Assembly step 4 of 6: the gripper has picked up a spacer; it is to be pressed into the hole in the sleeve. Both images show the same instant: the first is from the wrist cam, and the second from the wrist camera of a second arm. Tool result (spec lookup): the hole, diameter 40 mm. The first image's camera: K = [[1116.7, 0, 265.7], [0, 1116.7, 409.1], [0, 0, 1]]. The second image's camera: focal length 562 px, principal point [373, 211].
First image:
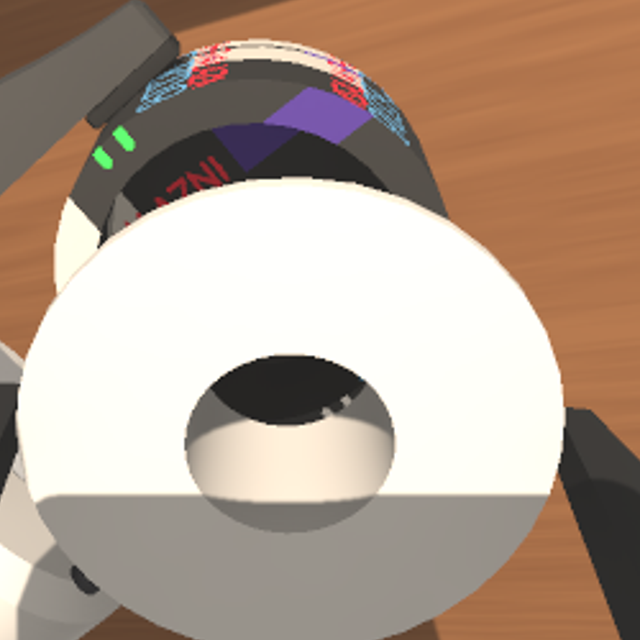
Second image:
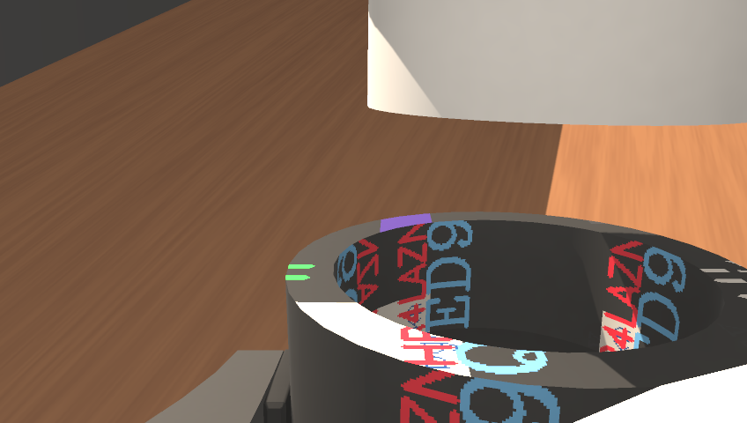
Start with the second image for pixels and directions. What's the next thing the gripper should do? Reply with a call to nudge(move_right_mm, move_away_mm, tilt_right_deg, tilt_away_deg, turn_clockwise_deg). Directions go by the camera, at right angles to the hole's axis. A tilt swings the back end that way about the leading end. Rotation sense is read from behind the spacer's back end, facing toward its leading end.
nudge(-2.4, -3.2, -1, 0, 0)
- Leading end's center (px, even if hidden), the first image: [287, 348]
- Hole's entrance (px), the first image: [255, 282]
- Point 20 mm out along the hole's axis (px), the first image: [252, 353]
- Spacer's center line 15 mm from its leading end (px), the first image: [289, 417]
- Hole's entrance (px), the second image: [513, 265]
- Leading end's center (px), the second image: [546, 108]
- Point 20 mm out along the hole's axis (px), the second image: [524, 80]
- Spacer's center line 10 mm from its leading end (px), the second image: [554, 10]
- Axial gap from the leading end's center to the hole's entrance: 17 mm
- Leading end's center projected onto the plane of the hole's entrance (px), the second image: [535, 258]
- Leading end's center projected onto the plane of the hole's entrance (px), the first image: [286, 289]
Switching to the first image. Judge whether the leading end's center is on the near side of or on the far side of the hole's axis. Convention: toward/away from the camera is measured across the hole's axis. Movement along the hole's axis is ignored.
Far side
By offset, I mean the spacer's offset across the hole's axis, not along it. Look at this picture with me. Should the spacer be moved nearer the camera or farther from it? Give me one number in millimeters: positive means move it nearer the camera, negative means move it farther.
+1 mm
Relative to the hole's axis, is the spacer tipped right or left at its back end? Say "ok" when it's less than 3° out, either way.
ok
